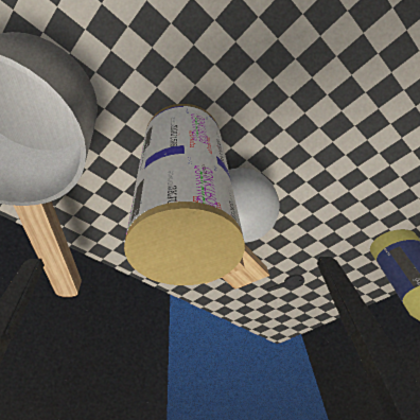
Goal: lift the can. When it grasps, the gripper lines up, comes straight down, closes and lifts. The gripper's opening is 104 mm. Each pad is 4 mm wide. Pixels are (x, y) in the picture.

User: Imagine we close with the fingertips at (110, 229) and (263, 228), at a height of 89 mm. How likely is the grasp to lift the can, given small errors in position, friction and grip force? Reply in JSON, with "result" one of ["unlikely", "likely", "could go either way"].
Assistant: {"result": "could go either way"}
